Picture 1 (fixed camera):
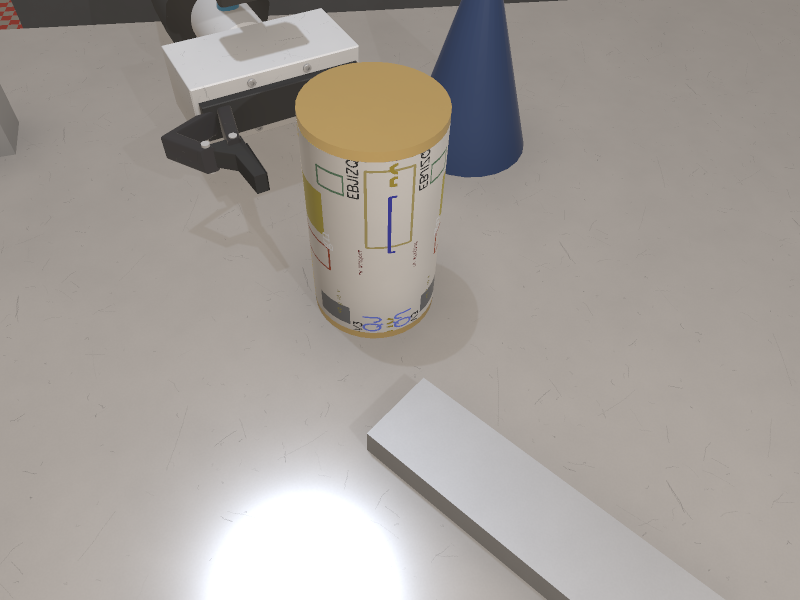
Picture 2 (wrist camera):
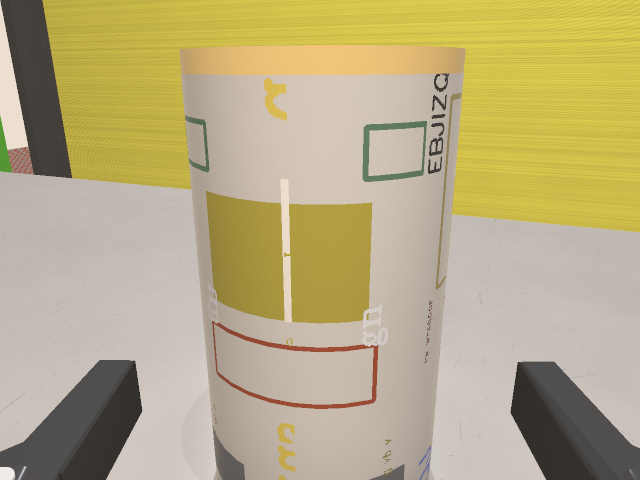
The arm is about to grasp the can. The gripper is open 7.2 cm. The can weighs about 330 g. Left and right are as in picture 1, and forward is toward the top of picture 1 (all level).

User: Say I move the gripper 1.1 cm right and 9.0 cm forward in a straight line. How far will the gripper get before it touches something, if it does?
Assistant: All the way
